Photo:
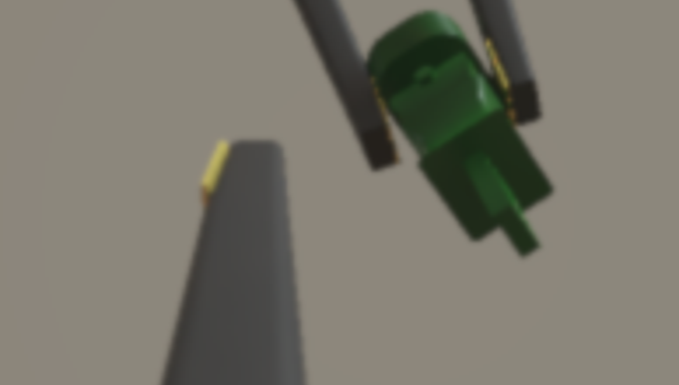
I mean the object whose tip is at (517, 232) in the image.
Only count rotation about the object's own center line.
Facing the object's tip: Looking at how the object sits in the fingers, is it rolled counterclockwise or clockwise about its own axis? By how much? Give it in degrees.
Counterclockwise, 17°

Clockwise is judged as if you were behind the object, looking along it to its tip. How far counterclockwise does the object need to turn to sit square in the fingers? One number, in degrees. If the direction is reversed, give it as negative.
17

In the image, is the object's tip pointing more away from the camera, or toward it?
Toward

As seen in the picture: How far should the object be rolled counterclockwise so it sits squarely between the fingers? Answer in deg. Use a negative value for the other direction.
-17

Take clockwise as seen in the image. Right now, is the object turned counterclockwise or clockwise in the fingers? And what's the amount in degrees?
Counterclockwise, 17°
